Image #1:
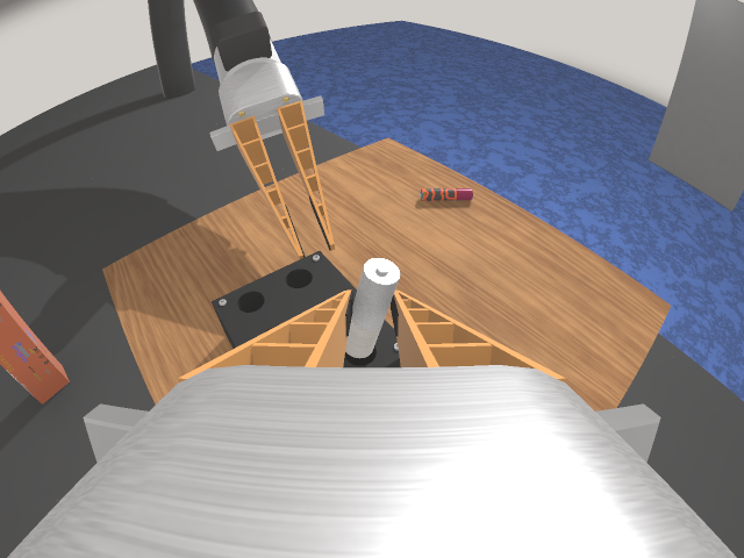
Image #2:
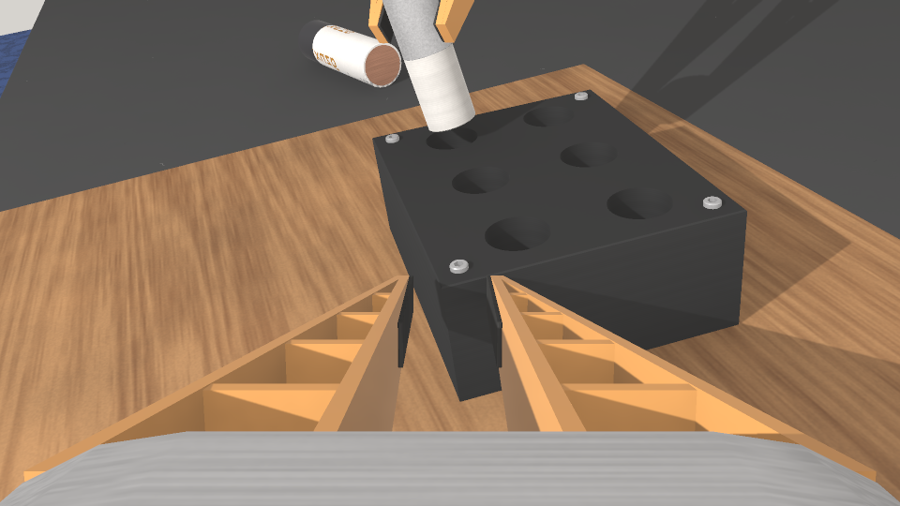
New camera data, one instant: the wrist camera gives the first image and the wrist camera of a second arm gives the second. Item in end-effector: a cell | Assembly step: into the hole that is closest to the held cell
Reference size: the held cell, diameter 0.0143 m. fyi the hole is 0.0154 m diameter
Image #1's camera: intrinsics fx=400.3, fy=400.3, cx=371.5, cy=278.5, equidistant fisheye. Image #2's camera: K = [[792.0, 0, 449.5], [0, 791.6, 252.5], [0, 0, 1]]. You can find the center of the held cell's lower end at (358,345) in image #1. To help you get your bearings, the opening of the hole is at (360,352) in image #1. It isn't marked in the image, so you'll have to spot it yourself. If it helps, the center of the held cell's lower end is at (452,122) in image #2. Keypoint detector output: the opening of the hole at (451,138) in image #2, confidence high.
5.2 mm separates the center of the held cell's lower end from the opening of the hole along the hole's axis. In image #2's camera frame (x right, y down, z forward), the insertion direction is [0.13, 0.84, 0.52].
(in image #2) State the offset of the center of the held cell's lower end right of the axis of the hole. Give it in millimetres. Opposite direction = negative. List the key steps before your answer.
Lower end at (452,122), hole at (451,138)
Gap along the axis ≈ 5.2 mm
Pushed straight in, it lands at (454,138)
Its miss has a component of 2.9 px right
Scale that way ≈ 3.4 px/mm
Offset = 2.9 / 3.4 = 0.9 mm
So: +0.9
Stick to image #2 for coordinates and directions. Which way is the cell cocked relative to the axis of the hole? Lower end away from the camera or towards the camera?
towards
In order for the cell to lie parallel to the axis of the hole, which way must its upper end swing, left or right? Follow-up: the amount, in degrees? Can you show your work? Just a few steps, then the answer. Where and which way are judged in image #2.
Lower end at (452,122)
30 mm back along its center line: (417,21)
If it were straight, that would be at (438,19)
The difference has a component of 20.9 px left
At about 3.67 px/mm, that's 20.9 / 3.67 = 5.7 mm
Its upper end leans asin(5.7 / 30) = 11° that way, so its lower end points right
So: 11° right
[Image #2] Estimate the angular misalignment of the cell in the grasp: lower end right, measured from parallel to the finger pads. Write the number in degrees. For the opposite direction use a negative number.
+12
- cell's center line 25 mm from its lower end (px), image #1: (368,312)
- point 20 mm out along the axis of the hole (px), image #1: (359,326)
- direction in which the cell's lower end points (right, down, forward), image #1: [-0.21, 0.69, 0.70]
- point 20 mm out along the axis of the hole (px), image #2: (442,72)
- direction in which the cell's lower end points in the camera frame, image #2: [0.32, 0.84, 0.43]
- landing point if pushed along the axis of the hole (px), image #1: (358,352)
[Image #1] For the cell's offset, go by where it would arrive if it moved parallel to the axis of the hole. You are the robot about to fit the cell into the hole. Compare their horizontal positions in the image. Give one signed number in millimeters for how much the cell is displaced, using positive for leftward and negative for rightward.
+1.0 mm
